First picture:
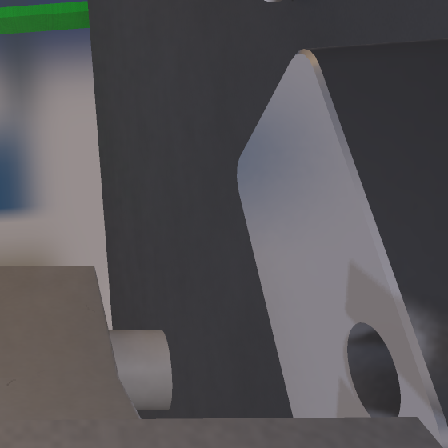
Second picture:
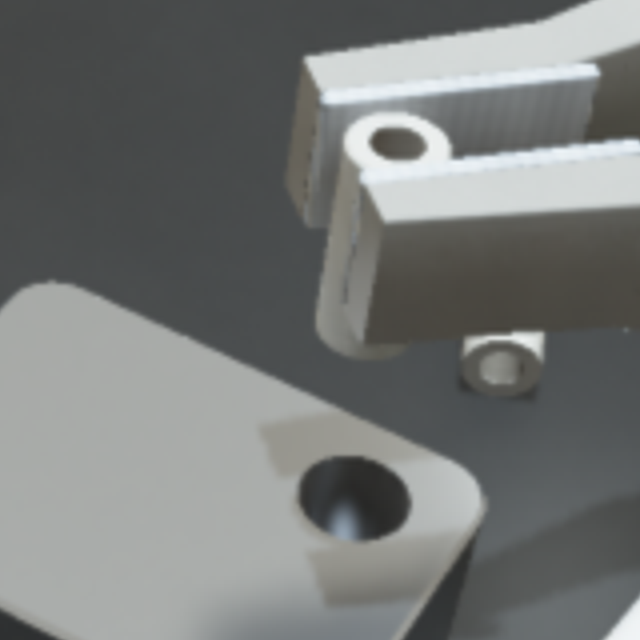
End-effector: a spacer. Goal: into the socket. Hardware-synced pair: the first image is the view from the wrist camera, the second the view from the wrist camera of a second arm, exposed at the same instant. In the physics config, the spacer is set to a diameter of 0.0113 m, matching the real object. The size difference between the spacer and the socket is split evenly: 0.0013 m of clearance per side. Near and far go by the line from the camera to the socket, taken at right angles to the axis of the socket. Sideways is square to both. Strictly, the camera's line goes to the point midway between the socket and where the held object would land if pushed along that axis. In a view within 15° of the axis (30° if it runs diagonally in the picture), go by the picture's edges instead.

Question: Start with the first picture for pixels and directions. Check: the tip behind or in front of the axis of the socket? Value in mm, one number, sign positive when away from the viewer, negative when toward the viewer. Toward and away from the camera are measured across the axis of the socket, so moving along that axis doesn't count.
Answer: 2.6
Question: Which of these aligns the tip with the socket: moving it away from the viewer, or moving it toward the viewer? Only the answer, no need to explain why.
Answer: Toward
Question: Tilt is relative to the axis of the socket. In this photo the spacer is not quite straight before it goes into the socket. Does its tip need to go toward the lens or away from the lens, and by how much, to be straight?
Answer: Toward the lens, 2°
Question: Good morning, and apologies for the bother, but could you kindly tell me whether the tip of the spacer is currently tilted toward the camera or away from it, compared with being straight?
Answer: Away
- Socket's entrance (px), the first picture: (371, 372)
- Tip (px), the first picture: (163, 369)
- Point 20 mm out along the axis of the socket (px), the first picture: (233, 381)
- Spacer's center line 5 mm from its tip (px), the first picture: (130, 369)
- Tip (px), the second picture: (365, 326)
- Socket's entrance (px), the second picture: (354, 497)
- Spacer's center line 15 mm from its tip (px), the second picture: (384, 221)
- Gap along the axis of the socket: 29.3 mm
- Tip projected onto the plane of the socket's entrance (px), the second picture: (326, 500)
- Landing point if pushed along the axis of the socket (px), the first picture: (359, 356)
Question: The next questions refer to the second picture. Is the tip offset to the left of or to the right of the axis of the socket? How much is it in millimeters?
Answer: 3.2 mm left
